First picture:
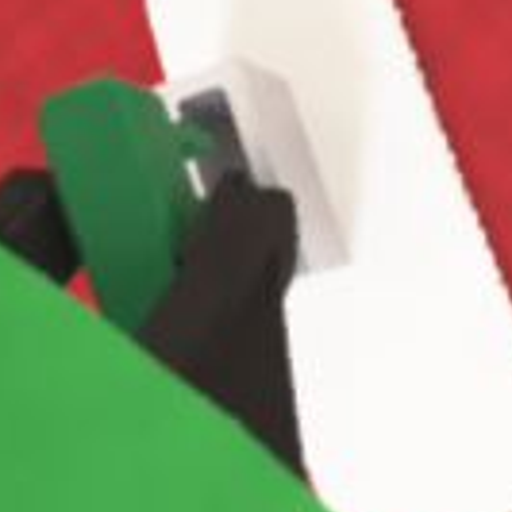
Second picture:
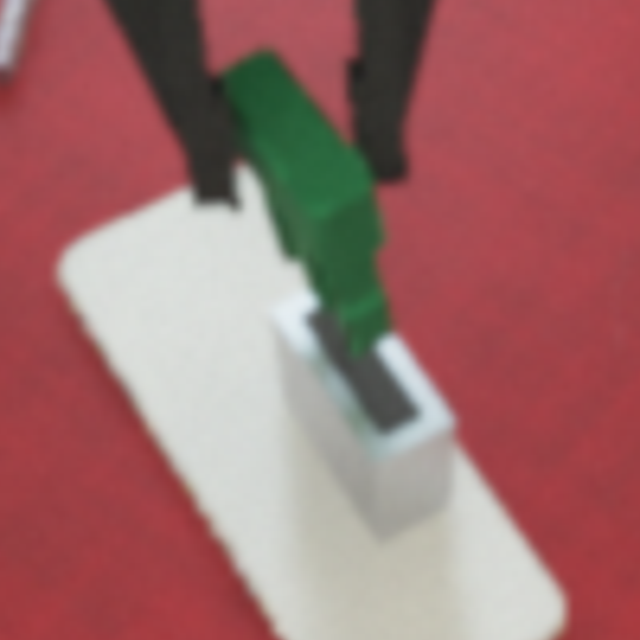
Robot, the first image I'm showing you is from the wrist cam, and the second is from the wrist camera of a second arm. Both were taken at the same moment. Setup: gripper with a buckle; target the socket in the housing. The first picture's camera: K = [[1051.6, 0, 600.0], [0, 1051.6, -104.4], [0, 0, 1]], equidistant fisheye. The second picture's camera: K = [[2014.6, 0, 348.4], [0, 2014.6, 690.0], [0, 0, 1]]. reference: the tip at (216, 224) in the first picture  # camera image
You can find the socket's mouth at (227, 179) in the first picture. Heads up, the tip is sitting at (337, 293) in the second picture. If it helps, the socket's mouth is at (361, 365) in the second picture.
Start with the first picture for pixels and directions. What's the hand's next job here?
Tilt the buckle's rear end 7° away from the camera, pivoting on its tip. Shift the buckle 5.9 mm up in the image and 2.4 mm away from the camera. Then guide it straight in.

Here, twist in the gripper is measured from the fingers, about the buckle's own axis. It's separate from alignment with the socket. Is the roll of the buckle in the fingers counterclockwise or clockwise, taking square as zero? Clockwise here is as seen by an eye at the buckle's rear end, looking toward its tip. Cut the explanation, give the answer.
Counterclockwise
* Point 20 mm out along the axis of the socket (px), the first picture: (169, 171)
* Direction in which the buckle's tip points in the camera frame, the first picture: [-0.13, 0.28, 0.95]
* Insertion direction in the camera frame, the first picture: [-0.01, 0.30, 0.95]
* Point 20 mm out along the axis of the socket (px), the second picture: (356, 286)
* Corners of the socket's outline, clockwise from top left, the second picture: (297, 315), (341, 293), (426, 416), (382, 439)
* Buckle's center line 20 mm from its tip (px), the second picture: (313, 208)
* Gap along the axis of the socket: 10.1 mm
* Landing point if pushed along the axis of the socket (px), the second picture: (339, 333)
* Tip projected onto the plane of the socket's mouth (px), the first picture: (242, 224)
